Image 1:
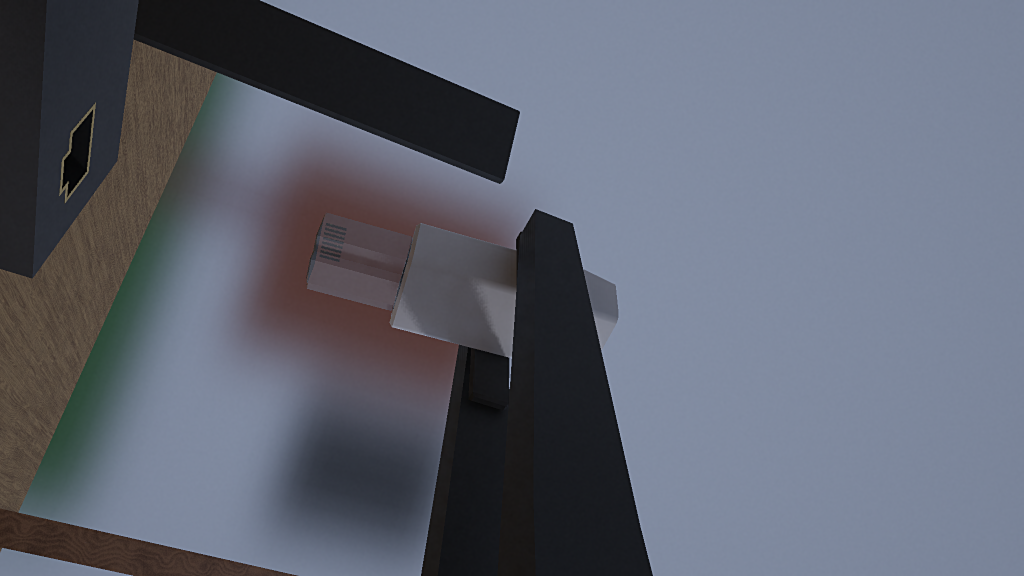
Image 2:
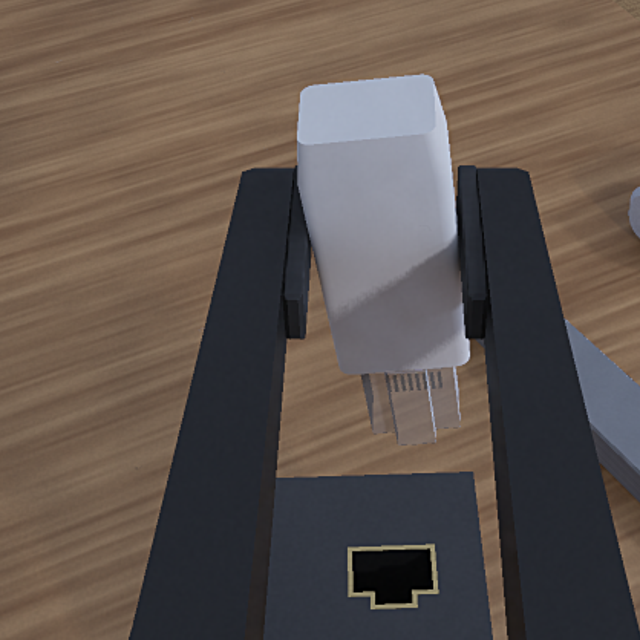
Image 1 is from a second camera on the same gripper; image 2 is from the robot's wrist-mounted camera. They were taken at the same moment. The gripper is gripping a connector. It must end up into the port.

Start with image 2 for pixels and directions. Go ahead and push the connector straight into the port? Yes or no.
No. Swing the connector's back end 7° right and 2° to the far side, pivoting on its leading end. Turn it 2° counterclockwise, as seen from its back end. Move the connector 3.1 mm left. Then slide it straight in.
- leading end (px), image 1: (315, 250)
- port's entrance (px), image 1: (79, 153)
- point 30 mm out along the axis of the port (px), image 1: (276, 222)
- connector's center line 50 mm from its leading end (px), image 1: (594, 326)
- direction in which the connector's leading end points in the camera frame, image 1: [-0.95, -0.26, -0.17]
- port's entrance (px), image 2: (392, 570)
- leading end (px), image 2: (416, 411)
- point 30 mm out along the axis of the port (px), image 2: (393, 447)
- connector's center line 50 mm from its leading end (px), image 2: (368, 119)
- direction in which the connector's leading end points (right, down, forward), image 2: [0.12, 0.73, 0.67]
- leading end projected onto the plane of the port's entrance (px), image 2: (412, 569)
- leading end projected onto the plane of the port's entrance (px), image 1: (78, 169)
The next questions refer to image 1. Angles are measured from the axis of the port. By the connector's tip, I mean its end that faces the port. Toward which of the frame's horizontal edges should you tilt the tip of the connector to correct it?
Toward the top edge
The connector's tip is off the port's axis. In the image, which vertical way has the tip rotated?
Down
